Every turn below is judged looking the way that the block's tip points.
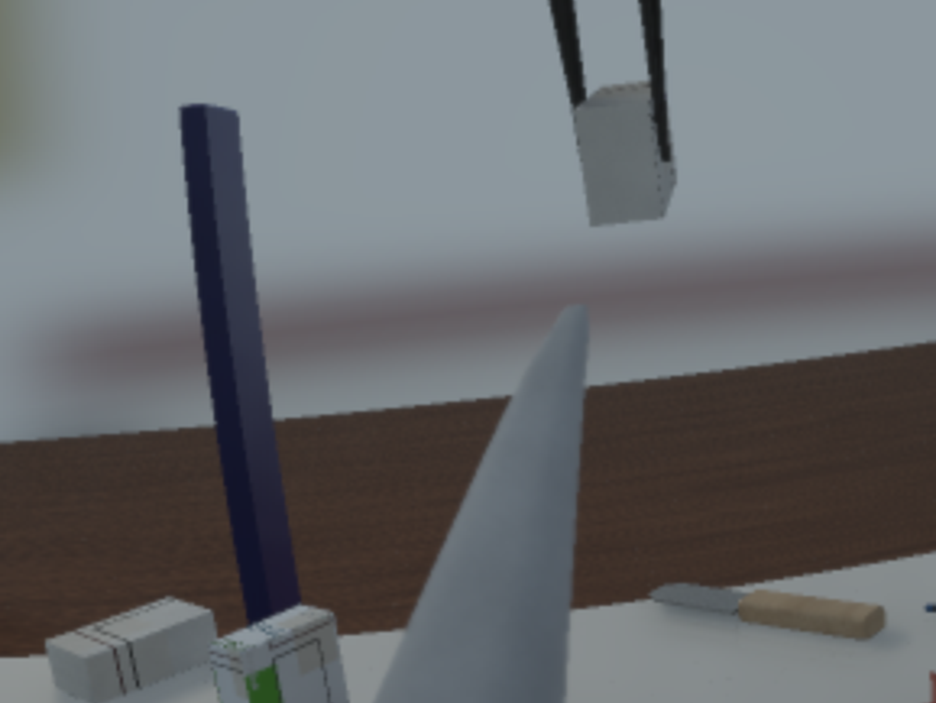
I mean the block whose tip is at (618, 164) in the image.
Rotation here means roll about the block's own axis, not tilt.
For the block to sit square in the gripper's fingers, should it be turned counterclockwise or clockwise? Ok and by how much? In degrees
0°
